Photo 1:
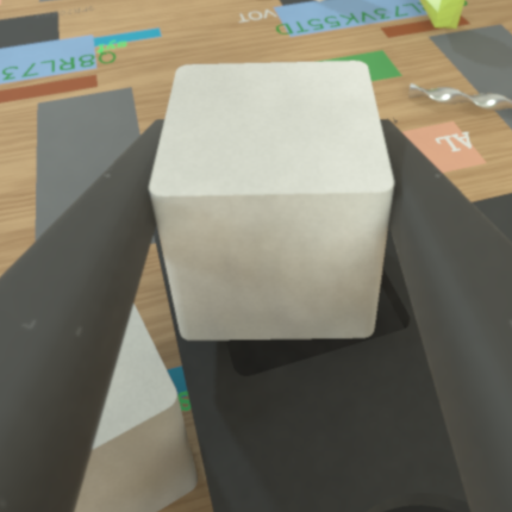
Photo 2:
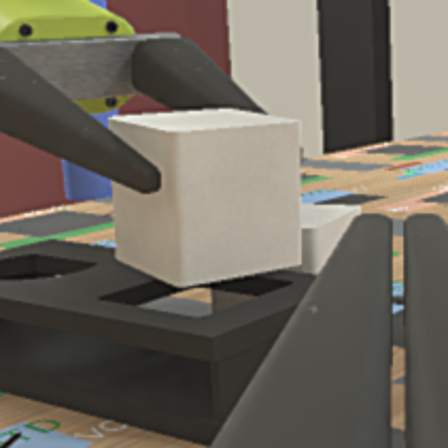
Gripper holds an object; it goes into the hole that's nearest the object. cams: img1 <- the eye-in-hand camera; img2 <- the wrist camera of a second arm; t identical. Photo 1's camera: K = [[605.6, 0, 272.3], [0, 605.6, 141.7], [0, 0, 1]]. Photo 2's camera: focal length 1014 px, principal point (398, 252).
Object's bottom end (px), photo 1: (276, 261)
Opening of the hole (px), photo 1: (297, 276)
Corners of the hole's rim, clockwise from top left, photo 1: (195, 234), (344, 197), (415, 325), (236, 379)
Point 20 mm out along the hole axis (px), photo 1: (298, 228)
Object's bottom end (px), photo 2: (208, 260)
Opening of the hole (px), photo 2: (197, 290)
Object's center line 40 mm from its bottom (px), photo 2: (204, 138)
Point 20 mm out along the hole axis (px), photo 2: (192, 229)
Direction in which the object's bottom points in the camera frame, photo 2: [-0.01, 0.97, 0.24]
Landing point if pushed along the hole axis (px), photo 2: (210, 286)
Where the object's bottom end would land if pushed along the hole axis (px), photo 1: (276, 281)

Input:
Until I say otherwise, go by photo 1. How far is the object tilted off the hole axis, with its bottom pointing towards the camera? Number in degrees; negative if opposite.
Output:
2.4

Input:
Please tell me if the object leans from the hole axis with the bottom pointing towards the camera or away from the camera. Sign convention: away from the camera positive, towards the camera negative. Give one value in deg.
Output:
-2.4

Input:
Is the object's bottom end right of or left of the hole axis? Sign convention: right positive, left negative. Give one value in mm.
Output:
-5.6

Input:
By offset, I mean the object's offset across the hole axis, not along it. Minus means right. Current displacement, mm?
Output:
5.6 mm

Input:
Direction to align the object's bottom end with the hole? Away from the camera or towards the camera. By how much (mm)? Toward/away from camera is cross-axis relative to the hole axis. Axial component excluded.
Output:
Away, 1.6 mm

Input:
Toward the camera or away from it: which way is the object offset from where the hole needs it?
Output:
Toward

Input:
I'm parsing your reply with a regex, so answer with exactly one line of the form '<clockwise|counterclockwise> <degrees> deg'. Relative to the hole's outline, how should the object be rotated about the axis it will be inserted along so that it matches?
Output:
counterclockwise 17.5 deg

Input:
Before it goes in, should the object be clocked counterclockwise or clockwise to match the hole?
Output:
counterclockwise
